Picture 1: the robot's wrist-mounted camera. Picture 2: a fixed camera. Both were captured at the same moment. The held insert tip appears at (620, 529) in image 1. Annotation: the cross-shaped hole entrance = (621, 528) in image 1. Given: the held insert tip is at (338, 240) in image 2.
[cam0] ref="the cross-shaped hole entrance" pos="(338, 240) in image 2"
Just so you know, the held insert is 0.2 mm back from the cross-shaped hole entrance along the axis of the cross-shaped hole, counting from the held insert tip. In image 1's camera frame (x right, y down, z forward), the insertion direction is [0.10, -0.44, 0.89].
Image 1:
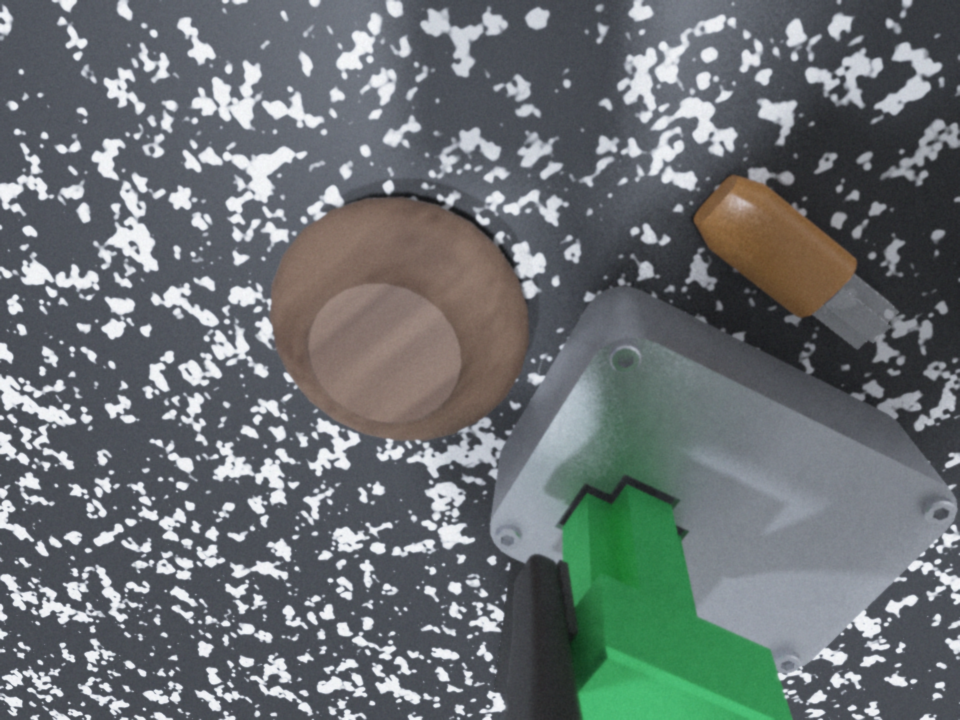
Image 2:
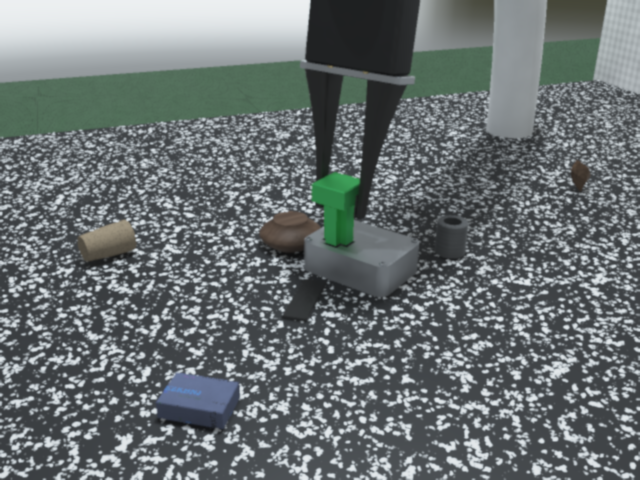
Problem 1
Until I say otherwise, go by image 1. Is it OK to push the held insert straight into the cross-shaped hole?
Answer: Yes. It's lined up and straight, so slide it straight in.
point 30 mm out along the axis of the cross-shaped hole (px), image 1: (632, 629)
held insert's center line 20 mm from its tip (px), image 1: (627, 592)
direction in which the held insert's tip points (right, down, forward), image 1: [0.10, -0.45, 0.89]
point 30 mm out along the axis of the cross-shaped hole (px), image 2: (339, 209)
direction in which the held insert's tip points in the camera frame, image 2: [0.00, 0.89, 0.46]
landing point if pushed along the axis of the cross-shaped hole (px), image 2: (338, 240)
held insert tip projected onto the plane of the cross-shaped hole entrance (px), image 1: (620, 528)
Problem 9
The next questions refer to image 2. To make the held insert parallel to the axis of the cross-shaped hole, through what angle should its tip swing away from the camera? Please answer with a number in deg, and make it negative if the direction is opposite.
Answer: 0
